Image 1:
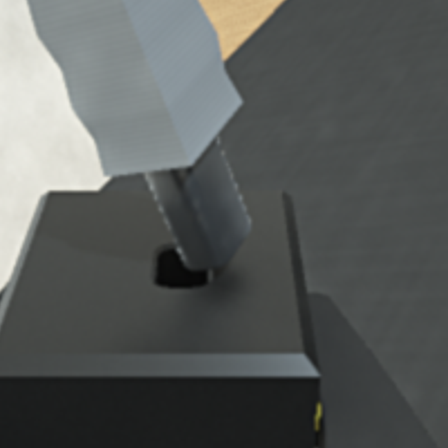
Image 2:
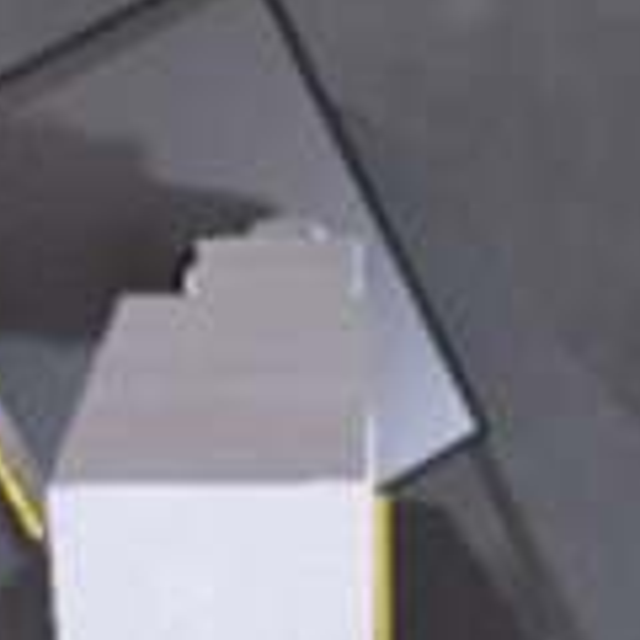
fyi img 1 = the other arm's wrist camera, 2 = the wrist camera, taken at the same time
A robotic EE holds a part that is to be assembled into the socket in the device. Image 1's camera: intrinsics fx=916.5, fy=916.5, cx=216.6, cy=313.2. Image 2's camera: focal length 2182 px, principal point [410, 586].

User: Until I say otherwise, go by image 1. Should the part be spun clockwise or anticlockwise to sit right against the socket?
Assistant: anticlockwise
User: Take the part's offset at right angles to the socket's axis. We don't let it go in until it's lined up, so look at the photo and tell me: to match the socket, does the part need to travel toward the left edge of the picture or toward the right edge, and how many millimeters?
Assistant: Toward the left edge, 5 mm
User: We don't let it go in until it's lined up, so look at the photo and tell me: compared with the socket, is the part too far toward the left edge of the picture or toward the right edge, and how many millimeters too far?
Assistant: Toward the right edge, 5 mm
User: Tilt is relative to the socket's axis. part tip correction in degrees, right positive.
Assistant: -20
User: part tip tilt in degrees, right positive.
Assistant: 20
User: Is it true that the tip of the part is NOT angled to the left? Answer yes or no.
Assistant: yes
